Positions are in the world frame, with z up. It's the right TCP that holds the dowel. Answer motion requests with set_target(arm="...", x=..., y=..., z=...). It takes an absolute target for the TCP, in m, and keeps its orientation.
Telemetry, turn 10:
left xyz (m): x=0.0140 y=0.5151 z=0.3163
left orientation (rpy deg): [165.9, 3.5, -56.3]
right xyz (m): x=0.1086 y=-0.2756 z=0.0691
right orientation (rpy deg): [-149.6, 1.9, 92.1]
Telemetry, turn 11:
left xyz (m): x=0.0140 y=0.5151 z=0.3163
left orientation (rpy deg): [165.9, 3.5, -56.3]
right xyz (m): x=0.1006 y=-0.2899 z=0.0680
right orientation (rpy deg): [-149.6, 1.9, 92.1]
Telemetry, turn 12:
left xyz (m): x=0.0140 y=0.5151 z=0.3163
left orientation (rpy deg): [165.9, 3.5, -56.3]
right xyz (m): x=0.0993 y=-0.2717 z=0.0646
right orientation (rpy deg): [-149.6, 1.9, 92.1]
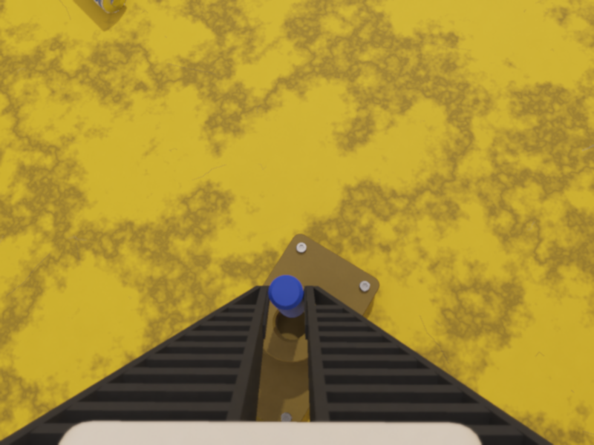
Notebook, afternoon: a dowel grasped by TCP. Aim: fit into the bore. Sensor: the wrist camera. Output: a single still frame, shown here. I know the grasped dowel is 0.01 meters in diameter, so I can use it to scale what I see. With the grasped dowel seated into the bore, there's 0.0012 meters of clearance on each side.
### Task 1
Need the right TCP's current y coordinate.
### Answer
-0.2717 m
